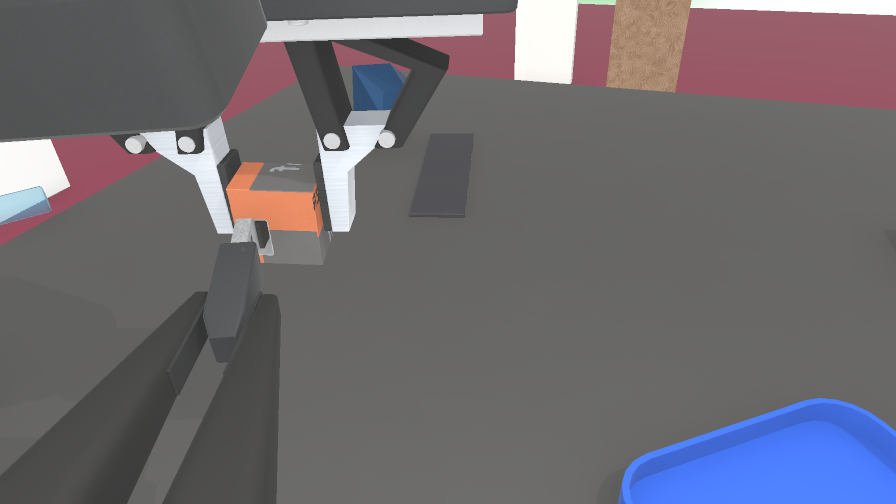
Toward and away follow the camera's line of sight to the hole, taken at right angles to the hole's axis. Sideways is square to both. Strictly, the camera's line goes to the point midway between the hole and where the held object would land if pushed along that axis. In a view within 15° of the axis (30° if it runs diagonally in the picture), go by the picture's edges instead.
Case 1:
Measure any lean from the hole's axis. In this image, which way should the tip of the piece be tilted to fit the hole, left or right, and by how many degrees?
Right, 10 degrees
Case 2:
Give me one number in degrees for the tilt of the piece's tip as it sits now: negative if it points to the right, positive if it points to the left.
+10°
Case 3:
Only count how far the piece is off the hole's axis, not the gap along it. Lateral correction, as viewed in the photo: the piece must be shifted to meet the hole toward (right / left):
Right
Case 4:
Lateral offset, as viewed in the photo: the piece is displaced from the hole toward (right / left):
Left
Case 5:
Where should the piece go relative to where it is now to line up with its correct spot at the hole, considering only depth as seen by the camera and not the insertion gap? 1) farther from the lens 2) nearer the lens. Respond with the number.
1
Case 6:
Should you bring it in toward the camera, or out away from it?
Out away from it
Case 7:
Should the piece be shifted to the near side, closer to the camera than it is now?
No
